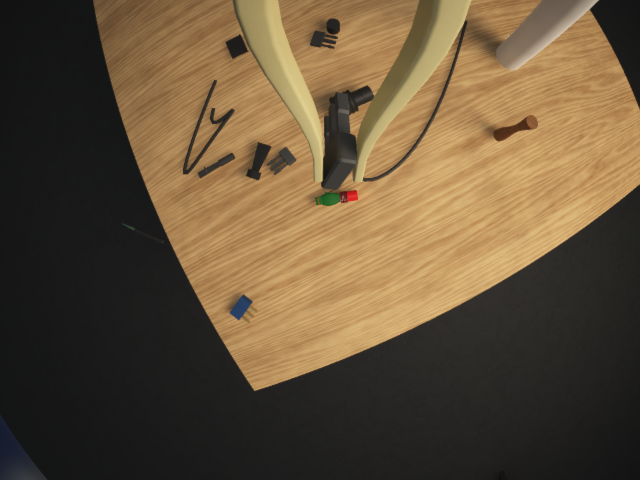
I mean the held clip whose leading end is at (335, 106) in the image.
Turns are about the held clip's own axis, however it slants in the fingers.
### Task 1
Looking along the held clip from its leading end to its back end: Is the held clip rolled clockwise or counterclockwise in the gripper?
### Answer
Counterclockwise
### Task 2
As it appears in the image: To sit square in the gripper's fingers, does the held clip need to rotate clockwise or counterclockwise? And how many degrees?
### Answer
Counterclockwise, 16°
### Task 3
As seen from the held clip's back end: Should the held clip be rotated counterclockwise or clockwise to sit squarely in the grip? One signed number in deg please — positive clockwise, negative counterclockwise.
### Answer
-16
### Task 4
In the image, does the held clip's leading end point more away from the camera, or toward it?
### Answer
Away
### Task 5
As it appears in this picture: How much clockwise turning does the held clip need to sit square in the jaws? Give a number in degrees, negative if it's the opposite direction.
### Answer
-16
